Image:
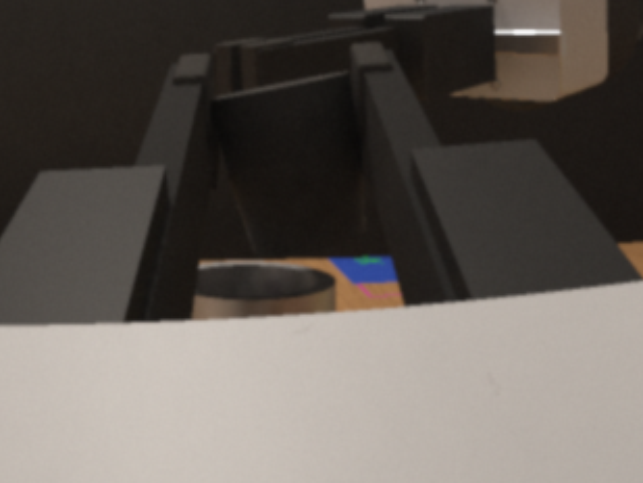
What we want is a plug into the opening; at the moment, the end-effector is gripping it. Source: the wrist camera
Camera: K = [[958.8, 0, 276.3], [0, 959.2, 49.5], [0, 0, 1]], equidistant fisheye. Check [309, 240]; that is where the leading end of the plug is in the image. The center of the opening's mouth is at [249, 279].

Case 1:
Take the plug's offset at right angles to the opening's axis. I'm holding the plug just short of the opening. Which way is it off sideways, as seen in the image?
Right.
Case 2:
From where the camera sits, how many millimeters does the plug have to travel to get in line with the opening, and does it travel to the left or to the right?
12.1 mm, to the left
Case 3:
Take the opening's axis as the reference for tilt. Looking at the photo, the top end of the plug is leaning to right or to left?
left
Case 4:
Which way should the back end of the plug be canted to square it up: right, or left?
It should be canted right.
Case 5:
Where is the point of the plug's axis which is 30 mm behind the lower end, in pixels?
[280, 95]
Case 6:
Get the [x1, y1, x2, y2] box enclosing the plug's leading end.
[253, 225, 365, 255]
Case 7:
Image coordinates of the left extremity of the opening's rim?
[179, 277]
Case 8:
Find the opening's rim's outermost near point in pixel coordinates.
[246, 295]
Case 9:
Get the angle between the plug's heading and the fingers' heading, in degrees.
105 deg
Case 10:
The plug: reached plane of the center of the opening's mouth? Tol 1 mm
no
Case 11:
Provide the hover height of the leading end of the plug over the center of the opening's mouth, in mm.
7.7 mm
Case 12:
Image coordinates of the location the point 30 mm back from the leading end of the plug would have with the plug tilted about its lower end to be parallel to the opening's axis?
[311, 92]
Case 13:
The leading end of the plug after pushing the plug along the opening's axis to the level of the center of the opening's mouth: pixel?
[308, 277]
